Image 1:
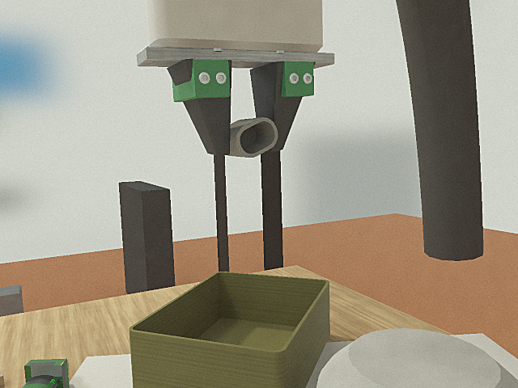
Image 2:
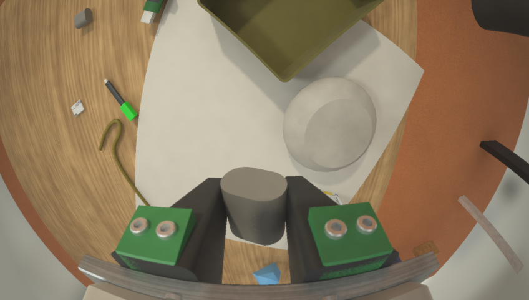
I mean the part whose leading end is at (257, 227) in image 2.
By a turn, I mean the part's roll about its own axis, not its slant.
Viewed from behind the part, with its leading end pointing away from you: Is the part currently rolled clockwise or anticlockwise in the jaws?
Clockwise

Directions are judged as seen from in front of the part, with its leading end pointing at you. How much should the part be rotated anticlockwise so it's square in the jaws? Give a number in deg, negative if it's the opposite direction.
-22

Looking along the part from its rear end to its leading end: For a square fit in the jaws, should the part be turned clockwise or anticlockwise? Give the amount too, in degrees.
22 degrees anticlockwise
